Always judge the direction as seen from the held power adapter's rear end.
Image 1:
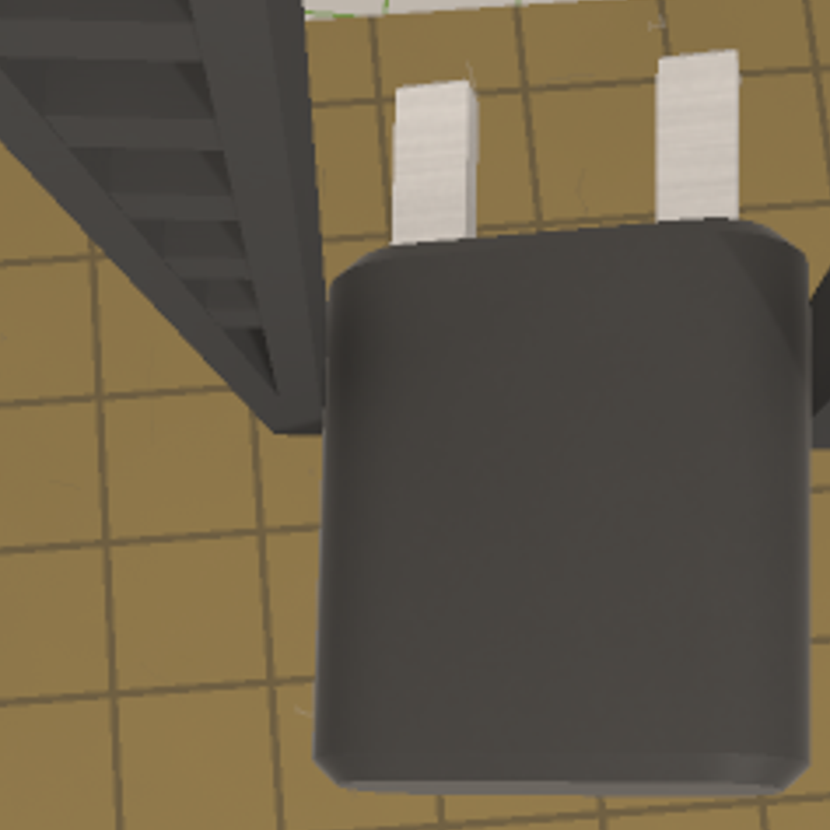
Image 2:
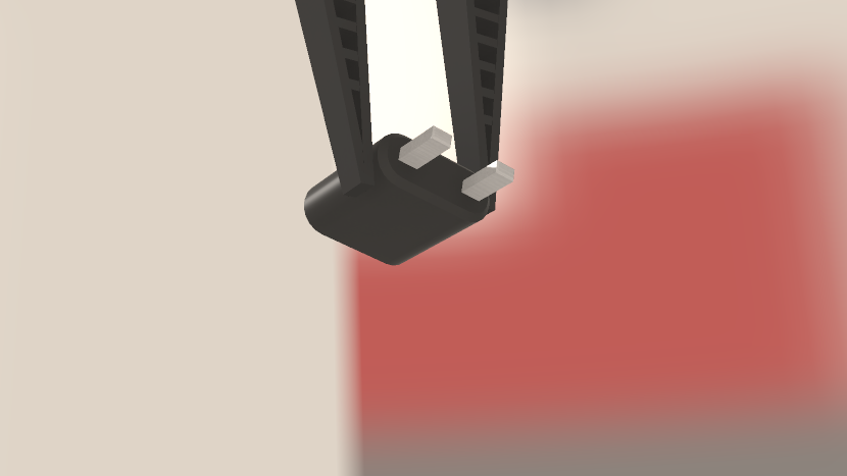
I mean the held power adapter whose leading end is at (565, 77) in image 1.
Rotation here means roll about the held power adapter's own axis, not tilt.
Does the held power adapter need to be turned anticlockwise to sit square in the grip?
No
